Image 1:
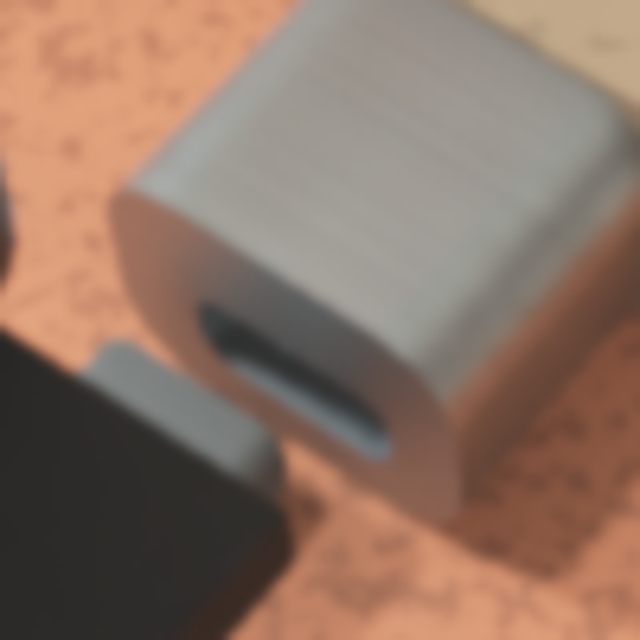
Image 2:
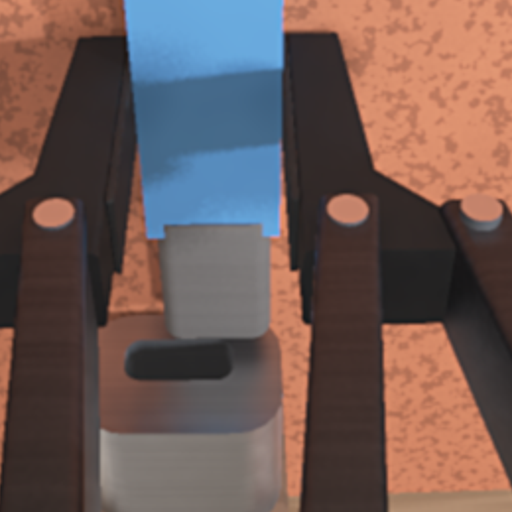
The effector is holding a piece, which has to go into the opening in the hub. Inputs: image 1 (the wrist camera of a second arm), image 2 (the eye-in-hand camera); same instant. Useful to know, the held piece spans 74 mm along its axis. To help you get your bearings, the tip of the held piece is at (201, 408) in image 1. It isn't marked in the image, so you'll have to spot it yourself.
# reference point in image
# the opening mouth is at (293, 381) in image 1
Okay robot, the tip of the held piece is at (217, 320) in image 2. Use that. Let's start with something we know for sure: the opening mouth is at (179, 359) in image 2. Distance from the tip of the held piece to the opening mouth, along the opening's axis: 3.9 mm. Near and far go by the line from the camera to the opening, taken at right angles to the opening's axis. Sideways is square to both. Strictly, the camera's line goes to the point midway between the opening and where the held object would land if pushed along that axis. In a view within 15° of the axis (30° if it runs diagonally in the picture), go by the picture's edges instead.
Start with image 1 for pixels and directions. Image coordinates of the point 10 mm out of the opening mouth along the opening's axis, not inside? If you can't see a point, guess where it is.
(213, 469)

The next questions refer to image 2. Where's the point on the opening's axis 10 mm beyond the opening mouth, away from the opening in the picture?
(176, 321)

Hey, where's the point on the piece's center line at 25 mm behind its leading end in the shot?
(213, 218)

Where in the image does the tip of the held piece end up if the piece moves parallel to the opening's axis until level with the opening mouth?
(218, 334)

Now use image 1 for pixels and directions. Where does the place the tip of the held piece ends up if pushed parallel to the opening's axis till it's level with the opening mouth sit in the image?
(232, 375)

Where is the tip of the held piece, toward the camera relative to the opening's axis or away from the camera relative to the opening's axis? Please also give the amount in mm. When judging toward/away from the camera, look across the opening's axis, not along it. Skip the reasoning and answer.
7.8 mm away

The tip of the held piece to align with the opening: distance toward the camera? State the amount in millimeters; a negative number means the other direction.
7.8

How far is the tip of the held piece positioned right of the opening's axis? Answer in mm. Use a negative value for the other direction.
-3.9

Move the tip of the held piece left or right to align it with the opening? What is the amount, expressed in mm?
3.9 mm right
